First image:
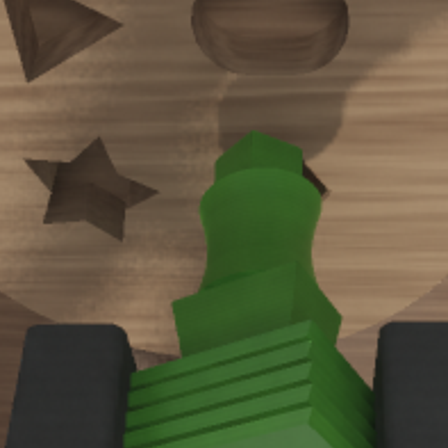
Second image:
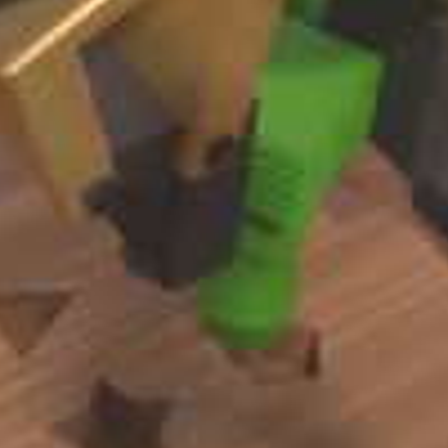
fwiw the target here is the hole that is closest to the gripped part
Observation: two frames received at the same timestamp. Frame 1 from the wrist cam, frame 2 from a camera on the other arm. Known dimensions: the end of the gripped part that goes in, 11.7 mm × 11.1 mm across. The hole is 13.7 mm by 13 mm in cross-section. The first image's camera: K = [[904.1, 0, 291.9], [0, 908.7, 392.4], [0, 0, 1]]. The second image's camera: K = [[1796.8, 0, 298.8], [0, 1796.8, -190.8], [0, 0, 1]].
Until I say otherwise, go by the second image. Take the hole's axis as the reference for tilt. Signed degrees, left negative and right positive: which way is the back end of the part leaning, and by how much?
+4°

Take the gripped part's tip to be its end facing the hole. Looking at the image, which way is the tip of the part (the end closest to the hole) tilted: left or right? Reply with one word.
left

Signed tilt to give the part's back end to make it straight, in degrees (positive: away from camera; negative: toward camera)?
+5°

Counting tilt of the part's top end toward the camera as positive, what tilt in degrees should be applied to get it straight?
-5°

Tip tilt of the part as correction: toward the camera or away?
As correction, the tip should be tilted 5° toward the camera.

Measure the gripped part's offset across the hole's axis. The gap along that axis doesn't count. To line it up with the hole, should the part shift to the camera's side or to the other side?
the camera's side

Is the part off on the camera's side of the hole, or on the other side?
the other side

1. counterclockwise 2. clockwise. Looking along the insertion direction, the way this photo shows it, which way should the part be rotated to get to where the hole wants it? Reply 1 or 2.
2

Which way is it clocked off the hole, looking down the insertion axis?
Counterclockwise

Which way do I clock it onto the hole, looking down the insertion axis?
Clockwise

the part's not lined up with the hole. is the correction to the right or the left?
to the right

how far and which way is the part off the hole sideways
5.0 mm left

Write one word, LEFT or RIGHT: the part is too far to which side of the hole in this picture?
LEFT
